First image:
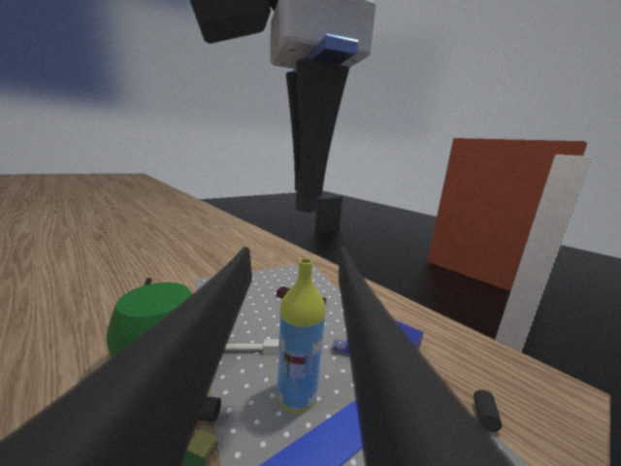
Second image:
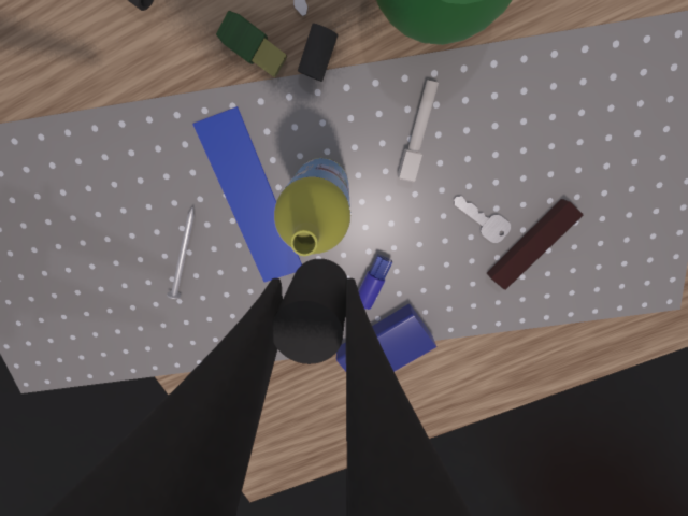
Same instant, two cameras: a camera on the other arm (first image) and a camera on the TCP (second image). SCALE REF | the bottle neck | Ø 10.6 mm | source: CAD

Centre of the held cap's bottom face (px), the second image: (320, 284)
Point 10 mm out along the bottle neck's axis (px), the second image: (301, 252)
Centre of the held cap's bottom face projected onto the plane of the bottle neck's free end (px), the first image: (303, 256)
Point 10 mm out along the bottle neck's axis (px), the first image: (306, 248)
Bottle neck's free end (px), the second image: (304, 243)
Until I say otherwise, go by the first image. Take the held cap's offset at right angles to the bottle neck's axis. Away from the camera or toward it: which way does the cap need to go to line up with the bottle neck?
toward
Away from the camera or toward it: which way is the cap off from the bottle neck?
away
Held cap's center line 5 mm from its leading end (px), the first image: (306, 202)
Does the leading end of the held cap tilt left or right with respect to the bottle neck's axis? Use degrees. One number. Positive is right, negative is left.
-1
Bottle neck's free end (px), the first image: (306, 261)
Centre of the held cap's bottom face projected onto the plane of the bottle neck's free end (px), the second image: (326, 243)
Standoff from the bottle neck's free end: 38.9 mm
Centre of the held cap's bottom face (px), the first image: (306, 209)
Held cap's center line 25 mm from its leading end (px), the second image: (308, 327)
